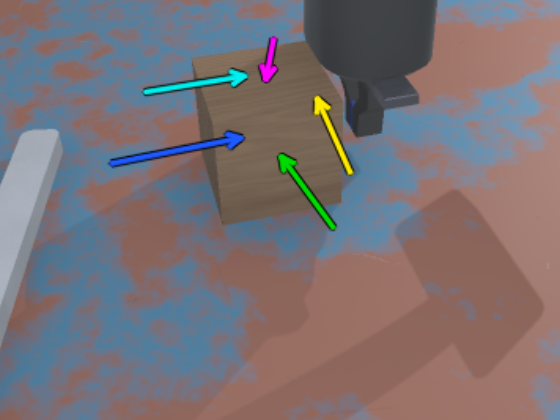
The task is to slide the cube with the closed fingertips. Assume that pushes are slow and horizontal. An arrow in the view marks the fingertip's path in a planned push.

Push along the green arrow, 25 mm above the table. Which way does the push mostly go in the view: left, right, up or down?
up

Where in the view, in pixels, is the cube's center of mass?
(265, 129)

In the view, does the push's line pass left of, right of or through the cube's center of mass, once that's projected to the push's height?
Through it

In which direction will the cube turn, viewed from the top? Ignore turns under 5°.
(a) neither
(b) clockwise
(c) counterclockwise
a
